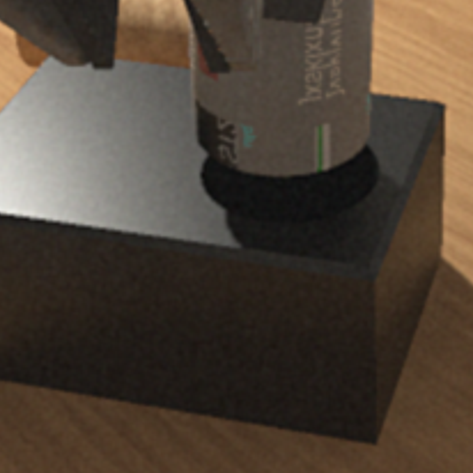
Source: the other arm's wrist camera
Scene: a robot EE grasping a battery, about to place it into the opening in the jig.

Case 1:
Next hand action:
Swing the battery's back end 2° left, pivoting on its bottom. Move the battery 1.2 mm right. Then push it straight in.
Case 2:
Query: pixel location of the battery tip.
(281, 127)
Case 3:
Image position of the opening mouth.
(290, 170)
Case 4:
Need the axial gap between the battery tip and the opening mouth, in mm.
9.9 mm
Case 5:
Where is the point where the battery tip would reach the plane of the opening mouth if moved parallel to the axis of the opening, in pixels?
(283, 170)
